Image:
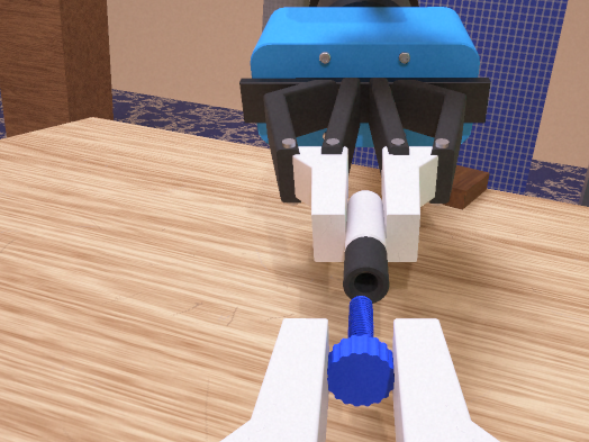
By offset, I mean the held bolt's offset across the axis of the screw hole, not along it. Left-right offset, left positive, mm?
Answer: 1 mm

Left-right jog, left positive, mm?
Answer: -1 mm

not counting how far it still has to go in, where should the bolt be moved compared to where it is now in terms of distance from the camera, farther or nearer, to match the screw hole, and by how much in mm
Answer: nearer, 2 mm

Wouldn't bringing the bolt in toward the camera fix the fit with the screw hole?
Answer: Yes
